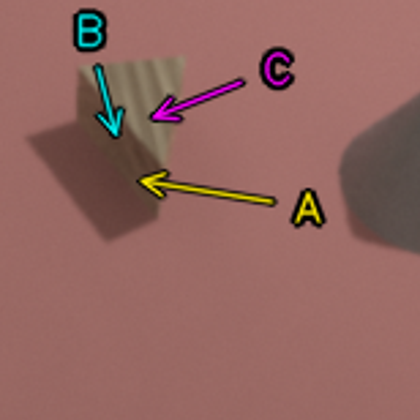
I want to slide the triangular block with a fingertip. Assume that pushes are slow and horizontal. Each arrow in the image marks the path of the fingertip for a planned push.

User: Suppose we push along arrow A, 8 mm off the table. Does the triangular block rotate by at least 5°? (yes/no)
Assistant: yes
